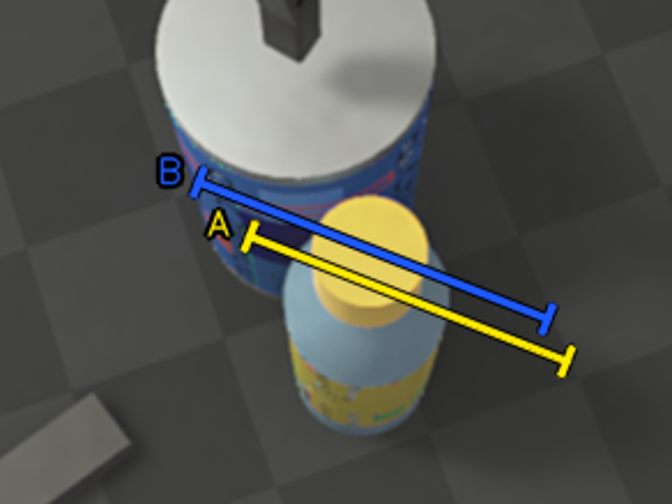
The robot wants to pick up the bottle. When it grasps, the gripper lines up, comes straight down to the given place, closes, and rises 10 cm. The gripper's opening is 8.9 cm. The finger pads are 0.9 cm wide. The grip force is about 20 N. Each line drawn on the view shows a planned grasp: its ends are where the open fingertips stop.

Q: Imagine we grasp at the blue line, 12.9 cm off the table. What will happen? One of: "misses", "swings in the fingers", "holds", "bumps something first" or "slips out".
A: misses
